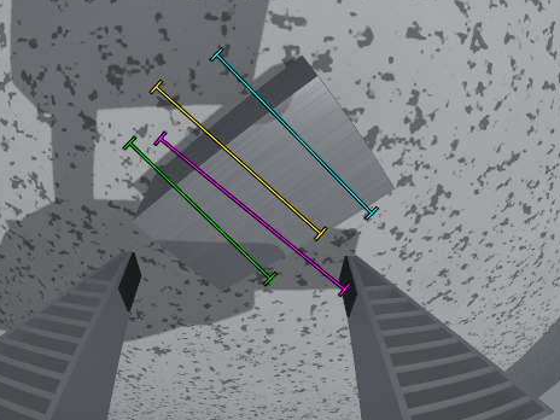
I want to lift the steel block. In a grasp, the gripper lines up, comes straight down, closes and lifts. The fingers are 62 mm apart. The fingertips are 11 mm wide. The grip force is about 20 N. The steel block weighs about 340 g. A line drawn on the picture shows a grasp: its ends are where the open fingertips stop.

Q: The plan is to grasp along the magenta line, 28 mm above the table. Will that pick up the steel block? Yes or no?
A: No
